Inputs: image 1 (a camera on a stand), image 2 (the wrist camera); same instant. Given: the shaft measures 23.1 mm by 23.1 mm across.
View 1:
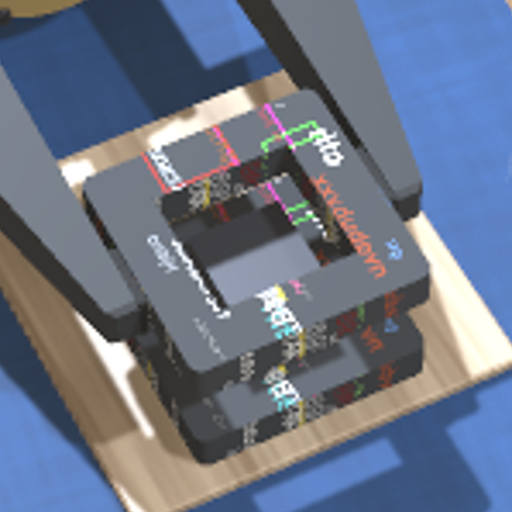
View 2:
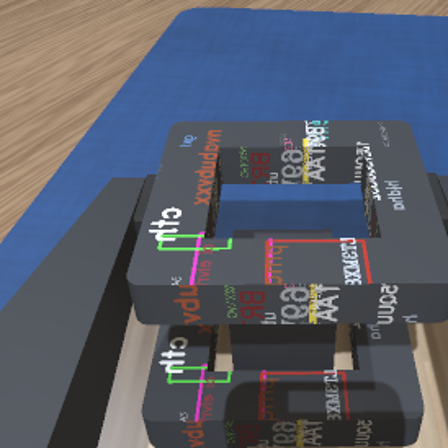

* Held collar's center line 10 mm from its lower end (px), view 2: [291, 189]
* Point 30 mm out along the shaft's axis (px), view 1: [254, 171]
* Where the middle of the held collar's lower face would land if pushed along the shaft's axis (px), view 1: [255, 272]
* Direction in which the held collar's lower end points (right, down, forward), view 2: [0.00, 0.77, 0.63]
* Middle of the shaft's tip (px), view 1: [255, 256]
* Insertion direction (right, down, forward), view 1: [0.02, 0.53, 0.85]
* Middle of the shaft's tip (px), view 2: [282, 262]
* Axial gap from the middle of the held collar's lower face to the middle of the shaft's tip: 6.8 mm
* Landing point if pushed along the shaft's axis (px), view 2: [291, 250]
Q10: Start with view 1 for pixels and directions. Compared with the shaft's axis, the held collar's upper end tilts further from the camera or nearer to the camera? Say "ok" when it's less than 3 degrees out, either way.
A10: ok
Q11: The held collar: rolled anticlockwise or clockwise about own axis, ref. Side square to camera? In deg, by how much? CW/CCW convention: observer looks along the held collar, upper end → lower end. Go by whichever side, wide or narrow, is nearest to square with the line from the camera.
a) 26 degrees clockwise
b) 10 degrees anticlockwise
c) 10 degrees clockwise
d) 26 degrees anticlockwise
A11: d
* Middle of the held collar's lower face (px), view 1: [255, 254]
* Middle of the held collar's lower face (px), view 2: [291, 226]
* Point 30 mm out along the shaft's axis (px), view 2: [280, 144]
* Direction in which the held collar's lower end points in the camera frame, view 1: [0.02, 0.53, 0.85]
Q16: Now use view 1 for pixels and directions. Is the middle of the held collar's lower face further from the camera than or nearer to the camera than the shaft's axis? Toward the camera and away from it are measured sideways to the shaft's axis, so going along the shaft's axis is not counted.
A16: Nearer
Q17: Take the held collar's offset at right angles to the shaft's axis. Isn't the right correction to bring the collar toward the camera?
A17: No
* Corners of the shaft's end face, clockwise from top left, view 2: [233, 229], [331, 229], [338, 298], [226, 299]
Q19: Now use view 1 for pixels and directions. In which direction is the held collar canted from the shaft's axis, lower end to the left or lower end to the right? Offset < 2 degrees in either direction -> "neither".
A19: neither
